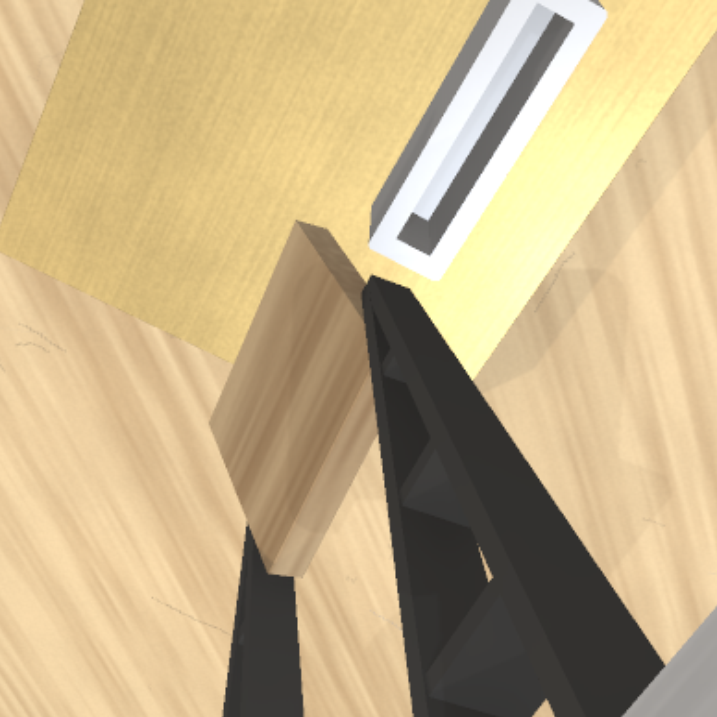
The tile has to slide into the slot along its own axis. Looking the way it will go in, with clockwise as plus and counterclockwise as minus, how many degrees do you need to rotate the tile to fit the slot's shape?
+4°

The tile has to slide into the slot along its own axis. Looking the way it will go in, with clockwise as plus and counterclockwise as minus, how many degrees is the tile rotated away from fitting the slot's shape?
-4°

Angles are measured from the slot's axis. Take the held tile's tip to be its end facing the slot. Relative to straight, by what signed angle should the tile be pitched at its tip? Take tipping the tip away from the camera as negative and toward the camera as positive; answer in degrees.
-4°

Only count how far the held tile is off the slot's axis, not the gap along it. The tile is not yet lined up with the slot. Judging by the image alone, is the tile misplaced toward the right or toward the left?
Toward the left

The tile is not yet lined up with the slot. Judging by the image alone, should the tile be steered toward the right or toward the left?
Toward the right

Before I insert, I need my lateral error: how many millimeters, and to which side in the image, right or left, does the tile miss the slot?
28.7 mm, left

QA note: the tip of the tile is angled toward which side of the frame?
Left

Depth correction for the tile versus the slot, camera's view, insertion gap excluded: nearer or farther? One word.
nearer

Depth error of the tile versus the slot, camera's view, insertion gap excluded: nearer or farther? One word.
farther

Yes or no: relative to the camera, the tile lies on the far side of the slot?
Yes
